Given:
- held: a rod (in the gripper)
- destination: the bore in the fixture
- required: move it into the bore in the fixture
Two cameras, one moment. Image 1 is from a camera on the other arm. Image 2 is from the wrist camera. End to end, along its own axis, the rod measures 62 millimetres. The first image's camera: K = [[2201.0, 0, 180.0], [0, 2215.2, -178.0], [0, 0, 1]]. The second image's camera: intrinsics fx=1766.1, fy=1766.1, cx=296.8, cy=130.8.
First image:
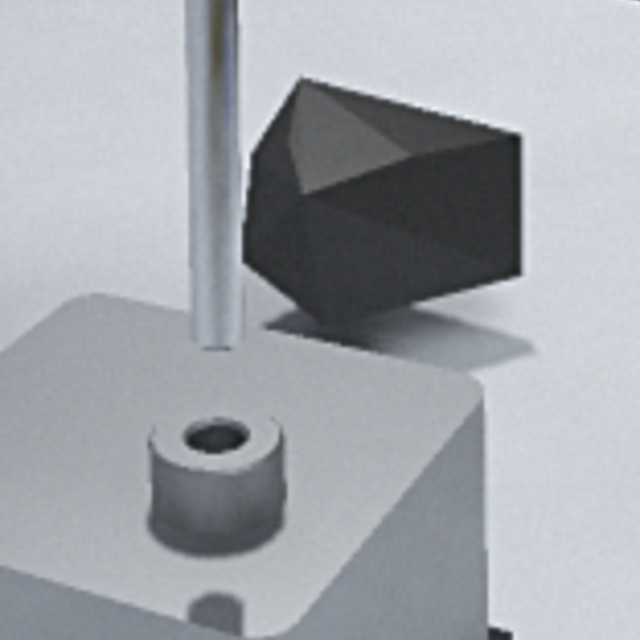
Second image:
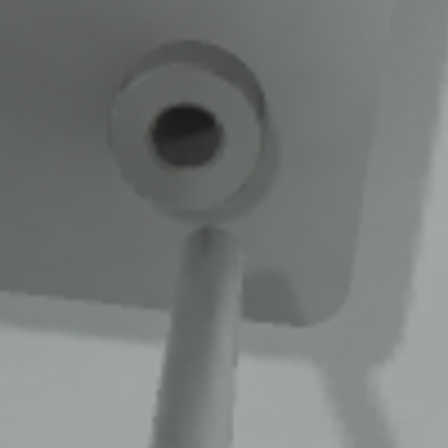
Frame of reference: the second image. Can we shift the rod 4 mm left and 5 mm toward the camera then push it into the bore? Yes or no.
No. Swing the rod's rear end 3 degrees away from the camera, pivoting on its leading end. Then make that move, and slide it straight in.
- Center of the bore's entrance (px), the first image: (216, 435)
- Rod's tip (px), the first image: (217, 343)
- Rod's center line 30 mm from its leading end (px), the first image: (212, 38)
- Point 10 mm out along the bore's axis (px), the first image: (211, 342)
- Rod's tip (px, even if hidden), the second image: (211, 253)
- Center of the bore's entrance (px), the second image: (185, 139)
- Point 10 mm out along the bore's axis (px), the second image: (178, 180)
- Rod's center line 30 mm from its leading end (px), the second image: (193, 421)
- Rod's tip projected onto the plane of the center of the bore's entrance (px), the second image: (219, 194)
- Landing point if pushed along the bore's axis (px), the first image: (223, 466)
